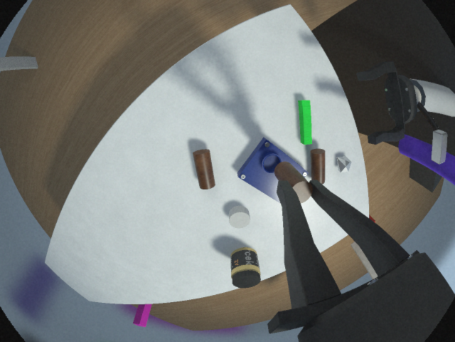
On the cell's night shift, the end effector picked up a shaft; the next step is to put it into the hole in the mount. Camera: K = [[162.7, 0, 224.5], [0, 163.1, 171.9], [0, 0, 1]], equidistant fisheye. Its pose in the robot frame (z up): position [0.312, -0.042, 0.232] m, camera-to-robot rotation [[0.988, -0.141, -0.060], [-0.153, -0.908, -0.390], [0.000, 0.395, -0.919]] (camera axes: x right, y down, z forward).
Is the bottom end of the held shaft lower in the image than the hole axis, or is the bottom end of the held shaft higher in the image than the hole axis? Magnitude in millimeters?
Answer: Higher, 3.2 mm
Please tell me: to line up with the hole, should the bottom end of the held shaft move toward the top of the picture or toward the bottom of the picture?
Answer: Down
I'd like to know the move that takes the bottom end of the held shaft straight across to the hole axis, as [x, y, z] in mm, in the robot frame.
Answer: [-6.3, -2.2, 0.0]
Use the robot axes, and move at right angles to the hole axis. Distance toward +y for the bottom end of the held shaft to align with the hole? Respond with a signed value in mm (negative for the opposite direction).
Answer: -2.2
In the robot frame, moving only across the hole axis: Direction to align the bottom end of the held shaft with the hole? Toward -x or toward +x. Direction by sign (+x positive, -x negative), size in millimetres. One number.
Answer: -6.3
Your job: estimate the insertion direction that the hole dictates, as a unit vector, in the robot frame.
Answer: [0.00, 0.00, -1.00]
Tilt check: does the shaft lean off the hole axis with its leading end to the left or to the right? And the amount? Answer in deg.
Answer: 0.0°
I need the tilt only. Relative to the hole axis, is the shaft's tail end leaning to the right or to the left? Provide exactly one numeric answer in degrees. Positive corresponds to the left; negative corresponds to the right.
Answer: 0.0
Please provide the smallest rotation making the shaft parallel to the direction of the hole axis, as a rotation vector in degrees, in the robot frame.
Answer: [0, 0, 0]
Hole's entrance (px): (272,164)
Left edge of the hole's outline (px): (263,164)
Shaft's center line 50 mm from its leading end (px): (299,190)
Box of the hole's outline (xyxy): [263, 155, 280, 172]
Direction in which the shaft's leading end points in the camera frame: [0.00, -0.39, 0.92]
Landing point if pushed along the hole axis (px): (276,162)
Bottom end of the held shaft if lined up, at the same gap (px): (279,173)
